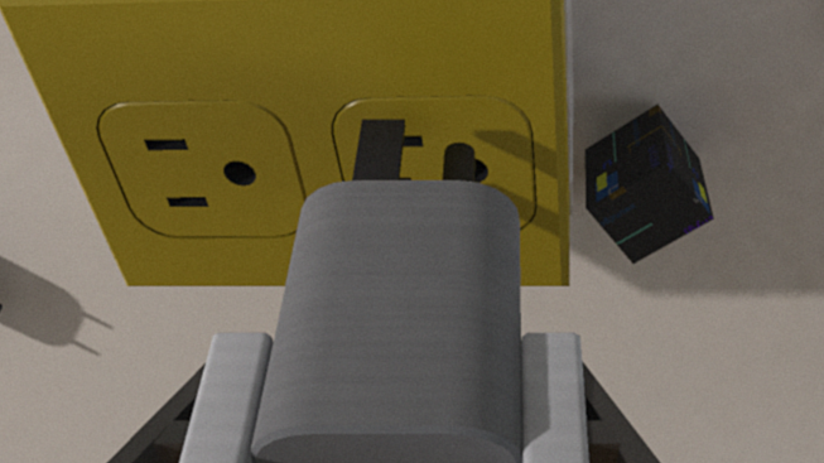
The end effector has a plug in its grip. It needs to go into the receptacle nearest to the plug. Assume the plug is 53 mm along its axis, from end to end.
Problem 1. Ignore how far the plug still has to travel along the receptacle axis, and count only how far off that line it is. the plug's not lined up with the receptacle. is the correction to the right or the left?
to the right
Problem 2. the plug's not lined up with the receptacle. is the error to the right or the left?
to the left
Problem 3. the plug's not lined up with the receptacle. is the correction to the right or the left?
to the right
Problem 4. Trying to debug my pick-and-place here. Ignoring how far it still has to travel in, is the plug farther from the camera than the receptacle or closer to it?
Closer
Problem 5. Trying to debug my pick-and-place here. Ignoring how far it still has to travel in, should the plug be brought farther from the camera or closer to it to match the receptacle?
Farther
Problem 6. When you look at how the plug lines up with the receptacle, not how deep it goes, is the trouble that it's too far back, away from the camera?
No
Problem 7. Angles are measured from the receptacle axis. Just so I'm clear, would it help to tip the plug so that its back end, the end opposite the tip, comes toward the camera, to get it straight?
Yes
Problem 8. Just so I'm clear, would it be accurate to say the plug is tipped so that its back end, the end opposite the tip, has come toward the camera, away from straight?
No
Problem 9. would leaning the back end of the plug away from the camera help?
no
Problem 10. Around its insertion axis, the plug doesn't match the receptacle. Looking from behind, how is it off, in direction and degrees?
Clockwise by 4°
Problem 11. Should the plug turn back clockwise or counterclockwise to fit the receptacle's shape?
counterclockwise
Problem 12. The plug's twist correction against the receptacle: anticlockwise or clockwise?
The twist correction is anticlockwise.
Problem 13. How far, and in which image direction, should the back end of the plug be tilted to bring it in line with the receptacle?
5° to the left
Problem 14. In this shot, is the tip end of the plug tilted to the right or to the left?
It's tilted to the left.
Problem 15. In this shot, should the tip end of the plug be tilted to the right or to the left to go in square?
It should be tilted to the right.
